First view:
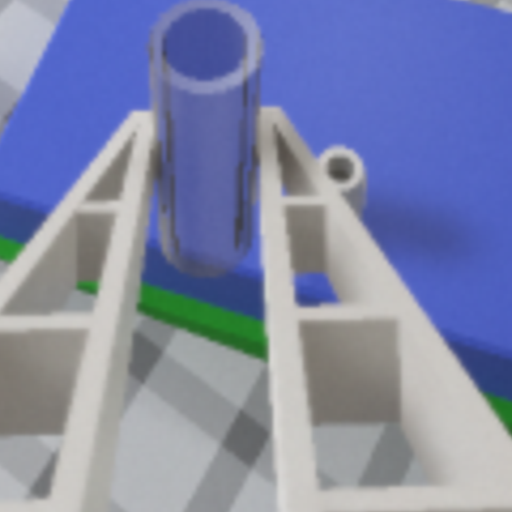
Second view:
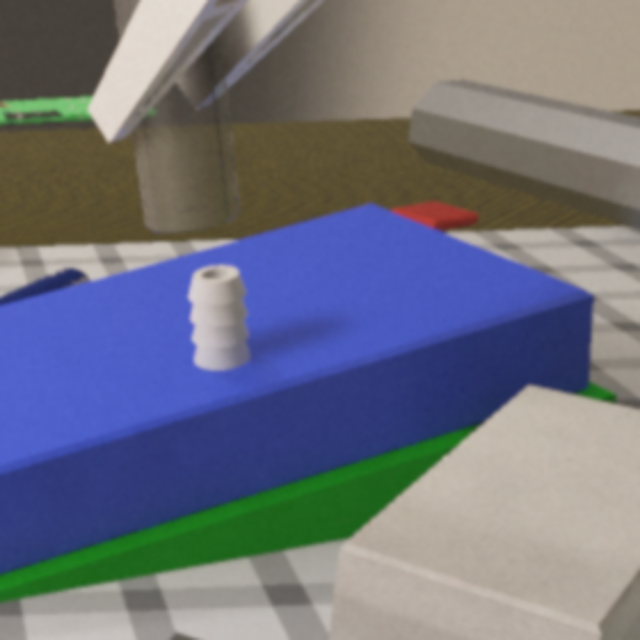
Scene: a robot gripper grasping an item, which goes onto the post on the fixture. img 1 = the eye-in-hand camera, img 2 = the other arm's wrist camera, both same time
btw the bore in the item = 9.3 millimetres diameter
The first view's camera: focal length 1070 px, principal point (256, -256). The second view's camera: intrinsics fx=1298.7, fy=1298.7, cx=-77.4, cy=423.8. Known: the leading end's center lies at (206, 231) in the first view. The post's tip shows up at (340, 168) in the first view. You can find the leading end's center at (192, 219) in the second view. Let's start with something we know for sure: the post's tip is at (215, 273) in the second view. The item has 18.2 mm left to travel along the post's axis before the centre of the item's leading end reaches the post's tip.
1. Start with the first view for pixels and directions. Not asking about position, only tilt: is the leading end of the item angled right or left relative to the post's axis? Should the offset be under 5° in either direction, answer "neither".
neither
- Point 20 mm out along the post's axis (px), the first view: (348, 101)
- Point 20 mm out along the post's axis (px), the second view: (206, 149)
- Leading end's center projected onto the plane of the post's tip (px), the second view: (203, 344)
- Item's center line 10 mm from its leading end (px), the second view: (183, 145)
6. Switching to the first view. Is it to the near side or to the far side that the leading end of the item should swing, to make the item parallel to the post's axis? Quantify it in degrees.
Far side, 5°
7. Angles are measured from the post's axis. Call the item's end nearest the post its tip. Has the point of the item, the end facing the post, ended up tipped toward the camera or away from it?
Toward the camera
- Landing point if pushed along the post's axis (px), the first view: (209, 287)
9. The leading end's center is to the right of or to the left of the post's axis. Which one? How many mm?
Left, 18.5 mm
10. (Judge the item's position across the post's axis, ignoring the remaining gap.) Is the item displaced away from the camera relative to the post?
No
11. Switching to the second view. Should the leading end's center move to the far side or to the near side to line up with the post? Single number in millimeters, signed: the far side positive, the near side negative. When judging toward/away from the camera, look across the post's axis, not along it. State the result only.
26.1
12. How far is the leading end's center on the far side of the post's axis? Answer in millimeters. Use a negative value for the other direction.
-26.1
